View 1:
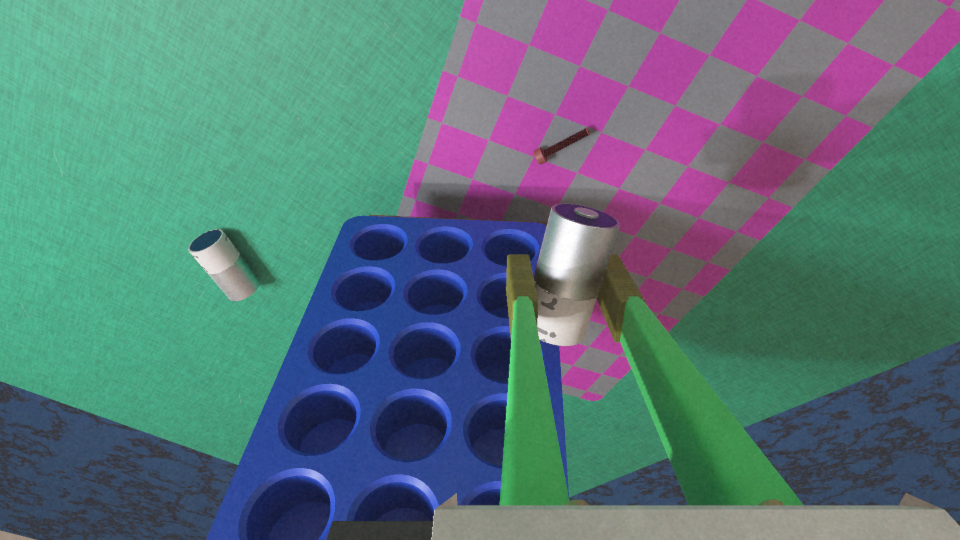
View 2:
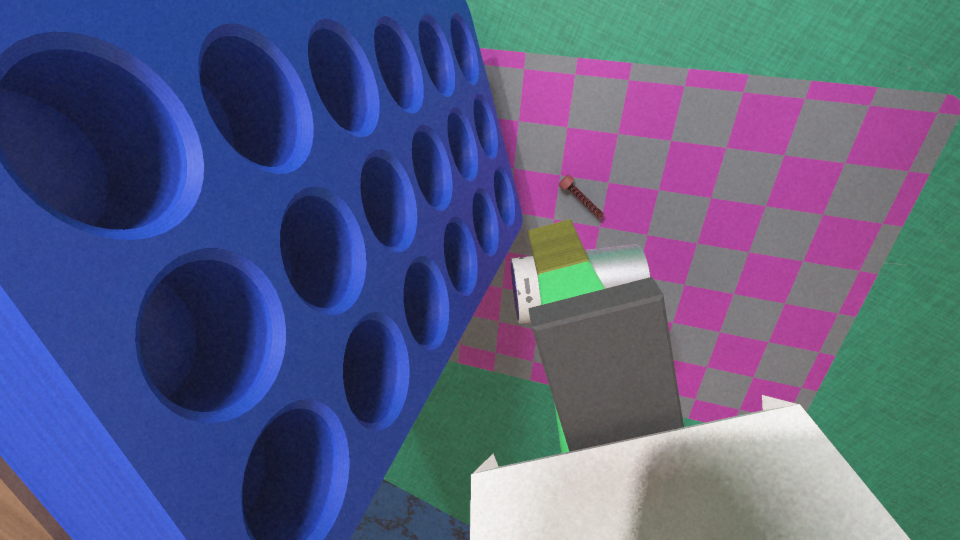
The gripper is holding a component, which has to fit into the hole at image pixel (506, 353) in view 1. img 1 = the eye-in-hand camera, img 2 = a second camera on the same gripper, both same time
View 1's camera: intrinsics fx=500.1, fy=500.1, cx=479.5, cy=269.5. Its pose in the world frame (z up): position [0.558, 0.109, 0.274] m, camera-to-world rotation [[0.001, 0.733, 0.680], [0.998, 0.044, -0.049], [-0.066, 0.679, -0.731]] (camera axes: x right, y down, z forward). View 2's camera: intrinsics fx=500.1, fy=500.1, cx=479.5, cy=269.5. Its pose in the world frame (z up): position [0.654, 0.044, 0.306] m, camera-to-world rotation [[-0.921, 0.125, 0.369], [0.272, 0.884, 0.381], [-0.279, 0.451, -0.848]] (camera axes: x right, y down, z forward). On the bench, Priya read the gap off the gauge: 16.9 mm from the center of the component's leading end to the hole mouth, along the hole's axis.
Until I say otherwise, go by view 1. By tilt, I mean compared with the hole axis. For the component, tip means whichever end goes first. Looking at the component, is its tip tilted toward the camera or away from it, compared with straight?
toward
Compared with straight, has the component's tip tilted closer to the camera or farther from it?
Closer to the camera.
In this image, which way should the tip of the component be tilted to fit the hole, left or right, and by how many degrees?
Right, 7.9 degrees
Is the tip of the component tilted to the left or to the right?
The tip is tilted to the left.
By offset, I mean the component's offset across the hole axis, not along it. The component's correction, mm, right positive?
-18 mm
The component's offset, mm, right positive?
18 mm
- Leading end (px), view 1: [552, 328]
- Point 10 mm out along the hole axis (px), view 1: [507, 338]
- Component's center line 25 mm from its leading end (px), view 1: [568, 274]
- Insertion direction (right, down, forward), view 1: [0.00, 0.73, 0.68]
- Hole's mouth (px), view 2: [461, 256]
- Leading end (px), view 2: [514, 291]
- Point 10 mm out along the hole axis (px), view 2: [485, 252]
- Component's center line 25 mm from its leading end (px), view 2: [577, 283]
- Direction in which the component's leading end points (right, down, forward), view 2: [-0.99, 0.12, 0.01]
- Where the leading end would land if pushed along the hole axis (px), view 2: [475, 295]
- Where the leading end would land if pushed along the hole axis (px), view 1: [549, 353]
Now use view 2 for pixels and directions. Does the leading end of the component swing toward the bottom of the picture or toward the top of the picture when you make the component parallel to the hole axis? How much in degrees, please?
0.9° down
